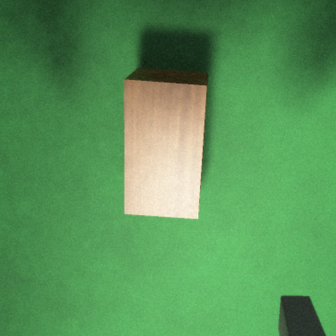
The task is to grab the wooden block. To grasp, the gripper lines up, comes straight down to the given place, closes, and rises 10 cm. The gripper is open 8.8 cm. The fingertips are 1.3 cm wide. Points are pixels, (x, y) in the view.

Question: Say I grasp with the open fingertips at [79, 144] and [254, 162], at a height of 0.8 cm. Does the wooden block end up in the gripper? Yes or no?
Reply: Yes
